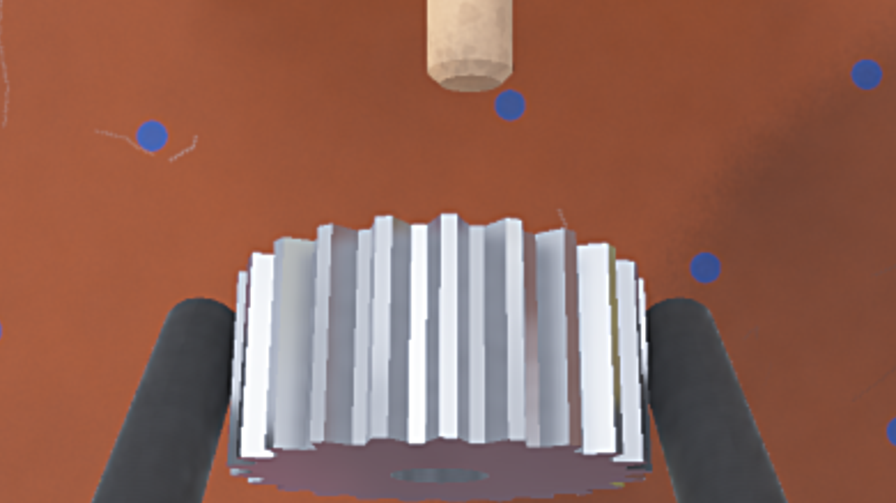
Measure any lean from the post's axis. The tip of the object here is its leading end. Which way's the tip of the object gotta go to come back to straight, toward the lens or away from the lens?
Toward
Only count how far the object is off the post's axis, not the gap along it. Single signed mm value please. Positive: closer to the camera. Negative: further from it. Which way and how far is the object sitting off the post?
7.6
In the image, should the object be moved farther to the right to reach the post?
Yes
